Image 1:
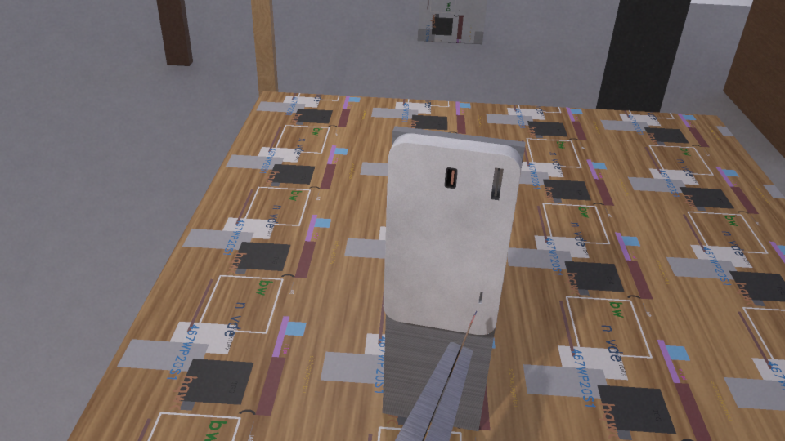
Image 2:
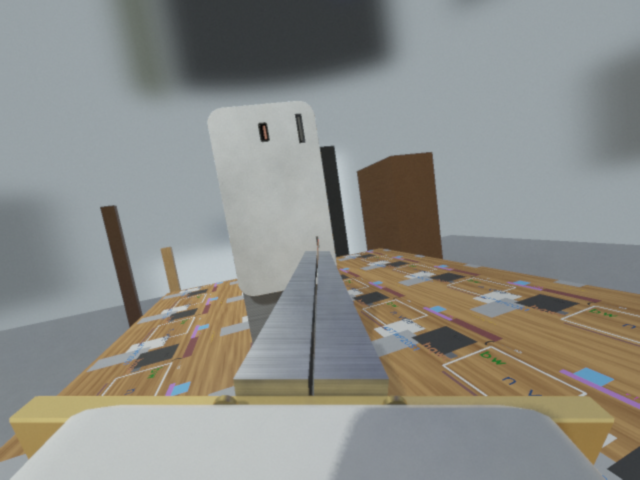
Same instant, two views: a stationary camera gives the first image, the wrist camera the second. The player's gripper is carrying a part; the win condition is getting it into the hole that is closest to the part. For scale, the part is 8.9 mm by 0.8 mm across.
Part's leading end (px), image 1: (474, 314)
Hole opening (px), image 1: (480, 297)
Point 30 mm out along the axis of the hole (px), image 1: (476, 326)
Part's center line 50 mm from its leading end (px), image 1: (450, 373)
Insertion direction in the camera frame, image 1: [0.21, -0.54, 0.82]
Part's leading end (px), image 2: (318, 243)
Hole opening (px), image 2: (317, 242)
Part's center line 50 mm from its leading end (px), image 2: (317, 270)
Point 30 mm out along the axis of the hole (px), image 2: (323, 246)
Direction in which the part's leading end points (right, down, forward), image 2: [0.00, -0.30, 0.95]
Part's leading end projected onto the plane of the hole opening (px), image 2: (314, 240)
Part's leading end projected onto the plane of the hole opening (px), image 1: (477, 295)
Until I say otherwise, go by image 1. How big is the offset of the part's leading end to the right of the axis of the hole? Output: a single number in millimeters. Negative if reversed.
-2
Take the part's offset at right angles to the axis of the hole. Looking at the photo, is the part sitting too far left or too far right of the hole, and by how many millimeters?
Too far left, 2 mm
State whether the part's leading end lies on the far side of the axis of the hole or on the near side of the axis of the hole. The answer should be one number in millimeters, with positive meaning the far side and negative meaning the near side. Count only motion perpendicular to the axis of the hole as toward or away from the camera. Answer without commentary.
-2
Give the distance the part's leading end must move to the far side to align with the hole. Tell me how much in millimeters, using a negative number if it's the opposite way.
+2
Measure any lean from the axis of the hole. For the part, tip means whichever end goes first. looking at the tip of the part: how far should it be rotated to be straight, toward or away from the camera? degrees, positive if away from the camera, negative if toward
+11°
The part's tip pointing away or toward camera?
toward
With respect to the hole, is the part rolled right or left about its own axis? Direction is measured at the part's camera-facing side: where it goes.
Right
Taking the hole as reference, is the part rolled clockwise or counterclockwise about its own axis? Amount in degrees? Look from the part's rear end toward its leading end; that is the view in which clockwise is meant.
Clockwise, 14°
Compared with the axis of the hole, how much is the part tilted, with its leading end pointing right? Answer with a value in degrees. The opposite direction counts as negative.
+10
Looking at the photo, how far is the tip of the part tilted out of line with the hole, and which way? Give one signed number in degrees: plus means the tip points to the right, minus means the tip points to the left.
10°
